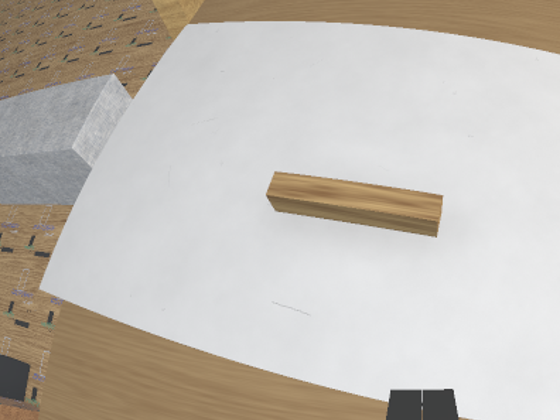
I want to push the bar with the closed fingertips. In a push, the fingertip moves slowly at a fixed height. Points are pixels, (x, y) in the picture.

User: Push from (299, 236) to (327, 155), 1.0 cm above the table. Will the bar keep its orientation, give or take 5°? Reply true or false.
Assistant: false
